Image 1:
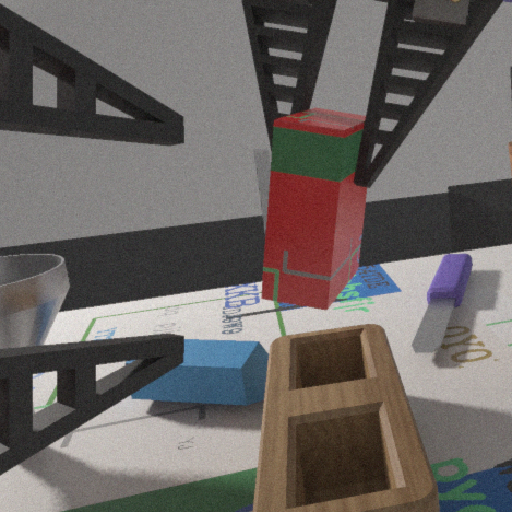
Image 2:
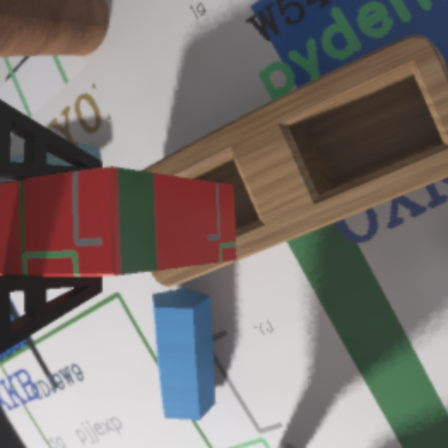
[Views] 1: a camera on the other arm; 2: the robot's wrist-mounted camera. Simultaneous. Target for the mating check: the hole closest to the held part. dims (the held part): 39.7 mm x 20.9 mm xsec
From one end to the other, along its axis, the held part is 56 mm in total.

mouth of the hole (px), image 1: (330, 356)
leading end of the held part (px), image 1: (313, 284)
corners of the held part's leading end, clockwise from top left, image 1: (262, 299), (302, 262), (356, 271), (326, 310)
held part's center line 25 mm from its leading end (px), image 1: (319, 212)
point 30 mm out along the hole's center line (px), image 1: (320, 276)
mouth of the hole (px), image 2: (192, 211)
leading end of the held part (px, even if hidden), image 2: (174, 226)
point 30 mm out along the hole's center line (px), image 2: (145, 230)
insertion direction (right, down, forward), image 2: [0.30, -0.21, 0.93]
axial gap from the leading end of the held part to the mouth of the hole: 30.7 mm
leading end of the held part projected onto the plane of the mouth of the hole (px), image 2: (220, 207)
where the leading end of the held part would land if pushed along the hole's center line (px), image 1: (323, 369)

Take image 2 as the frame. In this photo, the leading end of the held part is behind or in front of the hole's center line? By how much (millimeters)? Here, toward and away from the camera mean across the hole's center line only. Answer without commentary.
in front, 11.0 mm

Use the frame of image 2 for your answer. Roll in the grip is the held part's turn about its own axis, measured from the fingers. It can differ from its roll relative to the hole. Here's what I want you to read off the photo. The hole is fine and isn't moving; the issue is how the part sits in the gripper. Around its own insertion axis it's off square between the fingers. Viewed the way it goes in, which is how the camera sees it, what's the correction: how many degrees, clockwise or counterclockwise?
3 degrees clockwise

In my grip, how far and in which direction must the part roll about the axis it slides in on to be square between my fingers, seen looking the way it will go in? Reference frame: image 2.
3° clockwise

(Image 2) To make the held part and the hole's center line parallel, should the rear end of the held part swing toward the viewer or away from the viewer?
away

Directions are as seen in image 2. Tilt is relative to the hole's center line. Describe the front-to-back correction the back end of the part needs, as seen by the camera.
Leaning away from the camera

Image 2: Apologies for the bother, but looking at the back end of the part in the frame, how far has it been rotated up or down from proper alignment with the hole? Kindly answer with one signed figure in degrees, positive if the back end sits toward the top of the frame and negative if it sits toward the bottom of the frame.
+12°

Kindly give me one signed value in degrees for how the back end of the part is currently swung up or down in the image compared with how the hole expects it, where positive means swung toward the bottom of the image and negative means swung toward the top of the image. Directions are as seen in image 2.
-12°

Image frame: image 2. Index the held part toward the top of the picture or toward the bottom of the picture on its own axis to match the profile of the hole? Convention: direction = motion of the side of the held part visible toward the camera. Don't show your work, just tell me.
up

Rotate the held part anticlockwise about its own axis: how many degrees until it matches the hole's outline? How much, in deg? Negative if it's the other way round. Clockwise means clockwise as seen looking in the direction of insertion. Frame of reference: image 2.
18

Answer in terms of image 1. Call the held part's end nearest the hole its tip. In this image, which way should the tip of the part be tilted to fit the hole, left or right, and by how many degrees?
Right, 11 degrees

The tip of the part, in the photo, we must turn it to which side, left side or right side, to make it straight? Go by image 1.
right

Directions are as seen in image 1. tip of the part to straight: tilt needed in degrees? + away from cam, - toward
-5°

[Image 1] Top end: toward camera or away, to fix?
away
